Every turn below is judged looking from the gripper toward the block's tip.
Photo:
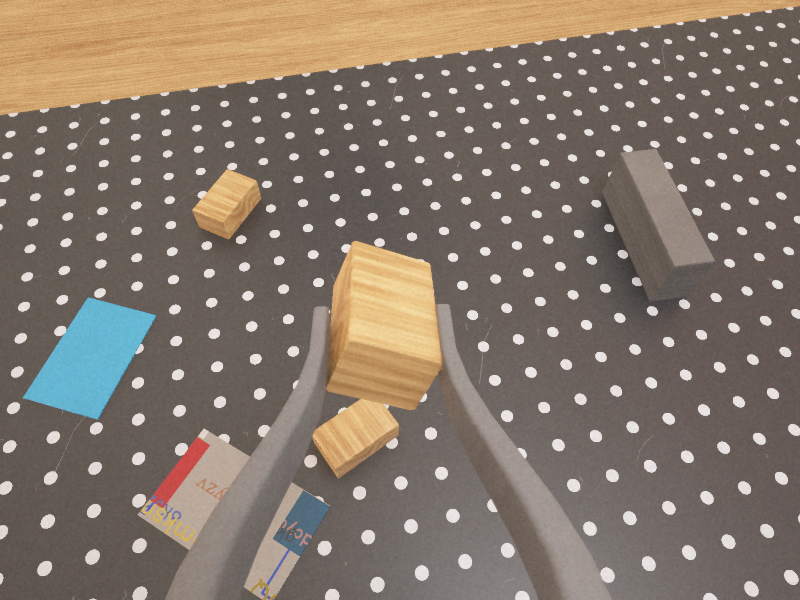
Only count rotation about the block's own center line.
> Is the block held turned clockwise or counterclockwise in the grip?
Clockwise
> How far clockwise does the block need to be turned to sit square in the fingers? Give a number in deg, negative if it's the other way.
-22
